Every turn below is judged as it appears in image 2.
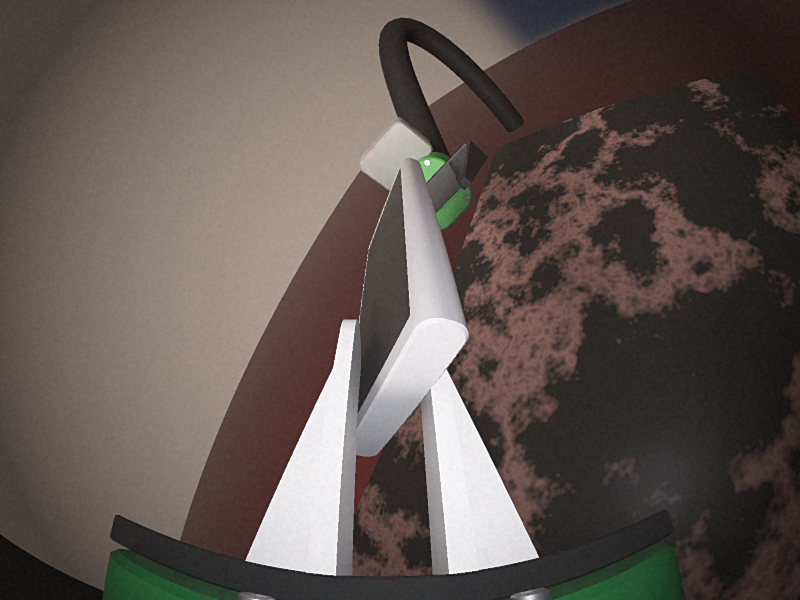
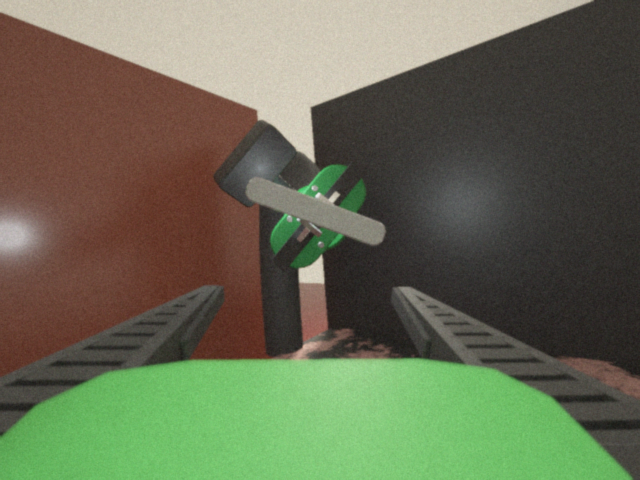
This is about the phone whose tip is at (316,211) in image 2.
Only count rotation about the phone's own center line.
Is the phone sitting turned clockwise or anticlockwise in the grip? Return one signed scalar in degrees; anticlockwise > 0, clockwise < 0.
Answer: 19.3
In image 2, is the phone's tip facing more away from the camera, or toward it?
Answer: Toward
